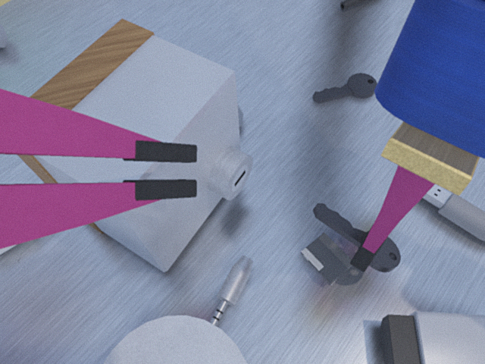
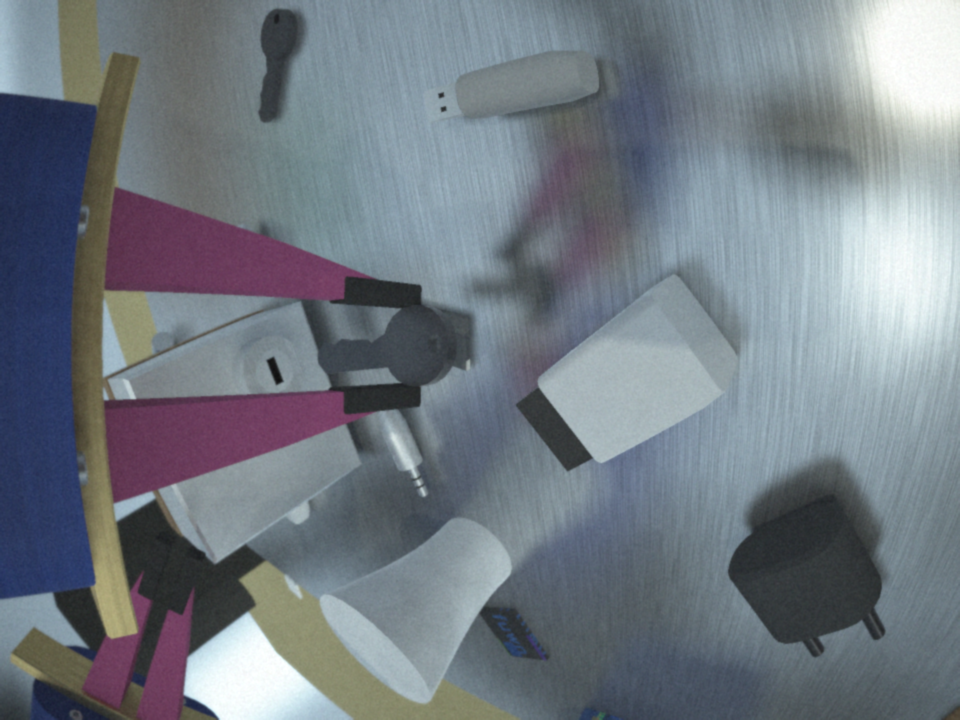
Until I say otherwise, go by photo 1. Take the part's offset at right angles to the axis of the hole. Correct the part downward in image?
Yes

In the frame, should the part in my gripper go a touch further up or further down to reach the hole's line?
down

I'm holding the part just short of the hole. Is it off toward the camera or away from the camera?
It's off toward the camera.

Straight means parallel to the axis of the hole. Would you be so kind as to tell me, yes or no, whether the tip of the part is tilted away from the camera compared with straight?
No

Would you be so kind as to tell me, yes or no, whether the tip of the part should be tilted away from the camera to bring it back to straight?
Yes

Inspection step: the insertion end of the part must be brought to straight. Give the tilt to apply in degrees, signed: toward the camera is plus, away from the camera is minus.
-9.4°

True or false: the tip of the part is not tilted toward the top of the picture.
False
